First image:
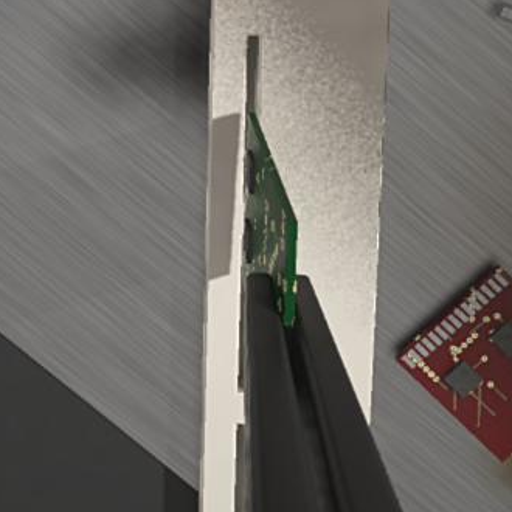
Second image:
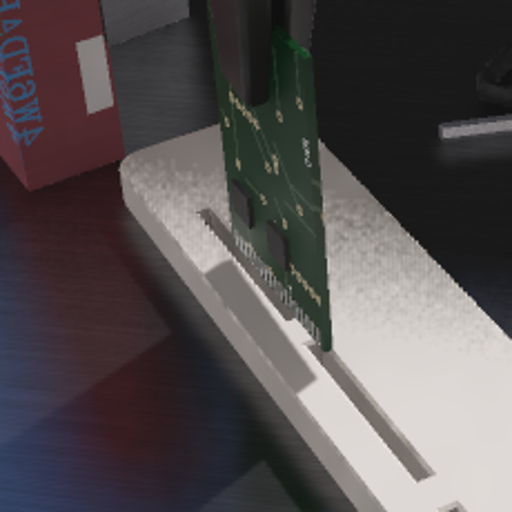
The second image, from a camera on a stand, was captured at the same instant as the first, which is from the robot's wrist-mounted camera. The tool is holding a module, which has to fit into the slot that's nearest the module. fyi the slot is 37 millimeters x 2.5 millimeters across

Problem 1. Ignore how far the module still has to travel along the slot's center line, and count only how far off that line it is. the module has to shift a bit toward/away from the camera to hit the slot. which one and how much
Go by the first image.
toward, 14.7 mm
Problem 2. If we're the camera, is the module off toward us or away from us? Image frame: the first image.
away from us
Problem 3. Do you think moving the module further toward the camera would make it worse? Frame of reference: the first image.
No
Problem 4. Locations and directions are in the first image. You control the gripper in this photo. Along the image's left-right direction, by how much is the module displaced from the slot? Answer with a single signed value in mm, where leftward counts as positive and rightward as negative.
+4.4 mm
